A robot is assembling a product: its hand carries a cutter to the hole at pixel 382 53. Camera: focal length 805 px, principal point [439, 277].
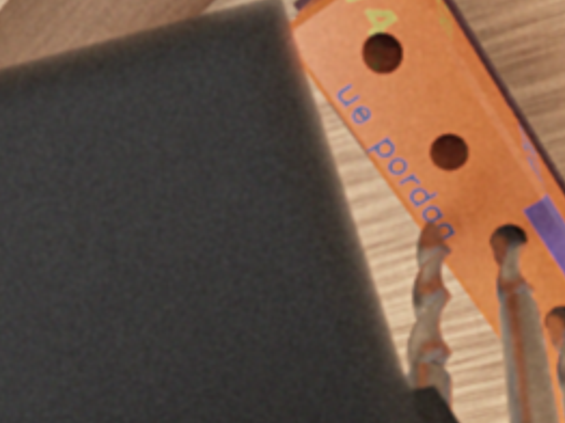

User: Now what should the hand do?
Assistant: Shift the cutter 14.3 mm to the left and 32.8 mm nearer to the camera. Then push it straight in.
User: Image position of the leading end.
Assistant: [434, 236]
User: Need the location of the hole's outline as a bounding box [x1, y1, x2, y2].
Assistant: [361, 31, 403, 74]
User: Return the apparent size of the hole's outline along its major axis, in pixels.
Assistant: 43 px
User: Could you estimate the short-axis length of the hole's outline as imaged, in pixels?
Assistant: 41 px
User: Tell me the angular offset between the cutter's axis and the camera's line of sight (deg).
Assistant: 25°
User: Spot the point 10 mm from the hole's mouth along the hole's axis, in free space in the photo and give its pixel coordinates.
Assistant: [377, 67]
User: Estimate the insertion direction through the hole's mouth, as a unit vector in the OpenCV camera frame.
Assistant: [0.02, -0.47, 0.88]
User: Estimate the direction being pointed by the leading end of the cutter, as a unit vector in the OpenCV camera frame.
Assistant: [0.01, -0.47, 0.88]
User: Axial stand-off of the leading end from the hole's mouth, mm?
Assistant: Unclear when looking along the axis: about 0 to 4 mm. A look from the side would help.
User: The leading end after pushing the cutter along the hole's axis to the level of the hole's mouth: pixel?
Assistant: [434, 233]
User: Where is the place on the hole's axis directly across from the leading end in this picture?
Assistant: [381, 55]
